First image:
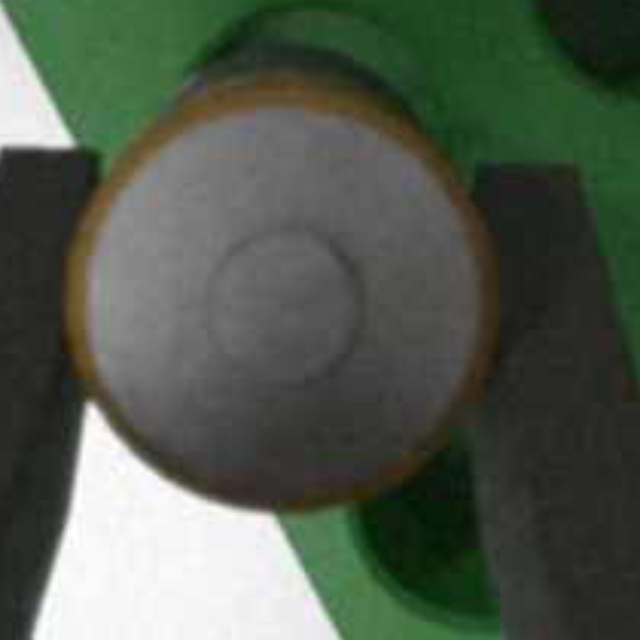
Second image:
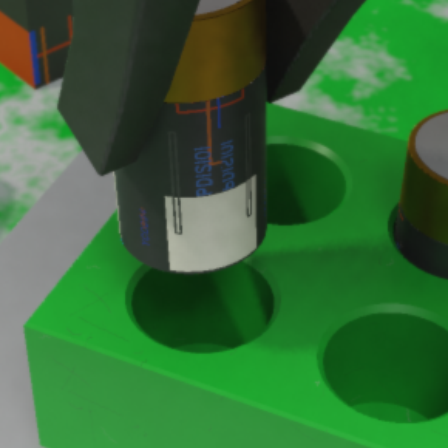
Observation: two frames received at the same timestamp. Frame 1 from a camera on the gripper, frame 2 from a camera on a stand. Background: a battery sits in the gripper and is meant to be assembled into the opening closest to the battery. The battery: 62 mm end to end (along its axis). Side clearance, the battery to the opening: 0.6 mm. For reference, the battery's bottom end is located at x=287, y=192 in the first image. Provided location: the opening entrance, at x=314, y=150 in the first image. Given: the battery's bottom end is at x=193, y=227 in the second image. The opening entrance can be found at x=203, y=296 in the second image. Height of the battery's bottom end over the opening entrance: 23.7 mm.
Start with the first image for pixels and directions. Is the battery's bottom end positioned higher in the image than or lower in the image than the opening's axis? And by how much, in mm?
Lower, 0.4 mm

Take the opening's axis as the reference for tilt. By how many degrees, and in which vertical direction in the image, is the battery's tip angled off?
4° down

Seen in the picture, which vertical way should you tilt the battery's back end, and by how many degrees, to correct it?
Down, 4°

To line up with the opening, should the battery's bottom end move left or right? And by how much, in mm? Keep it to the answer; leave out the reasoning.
Right, 3.1 mm

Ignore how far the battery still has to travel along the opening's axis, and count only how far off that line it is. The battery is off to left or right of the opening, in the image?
Left
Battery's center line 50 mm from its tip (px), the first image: x=284, y=276
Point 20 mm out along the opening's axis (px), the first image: x=315, y=183
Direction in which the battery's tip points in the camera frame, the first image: [0.00, -0.06, 1.00]
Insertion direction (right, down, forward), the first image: [0.00, -0.13, 0.99]
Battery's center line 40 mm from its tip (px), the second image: x=185, y=72
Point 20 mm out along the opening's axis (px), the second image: x=203, y=233
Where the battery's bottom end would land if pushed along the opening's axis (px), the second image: x=193, y=302
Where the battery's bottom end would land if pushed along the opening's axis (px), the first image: x=288, y=153
